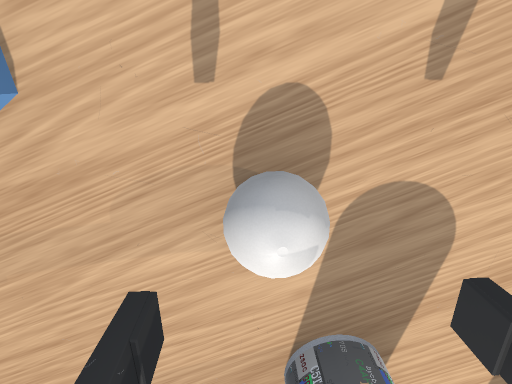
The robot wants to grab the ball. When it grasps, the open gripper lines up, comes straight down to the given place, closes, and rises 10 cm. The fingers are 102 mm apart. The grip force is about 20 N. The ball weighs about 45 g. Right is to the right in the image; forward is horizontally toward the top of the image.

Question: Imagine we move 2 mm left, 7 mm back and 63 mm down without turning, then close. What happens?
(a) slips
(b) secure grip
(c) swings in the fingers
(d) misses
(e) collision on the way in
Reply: b

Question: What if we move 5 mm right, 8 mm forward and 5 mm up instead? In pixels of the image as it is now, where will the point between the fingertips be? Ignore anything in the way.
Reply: (331, 299)

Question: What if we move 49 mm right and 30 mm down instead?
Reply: (405, 256)

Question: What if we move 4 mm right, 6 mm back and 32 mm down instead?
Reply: (302, 267)

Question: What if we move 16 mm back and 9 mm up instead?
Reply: (313, 365)
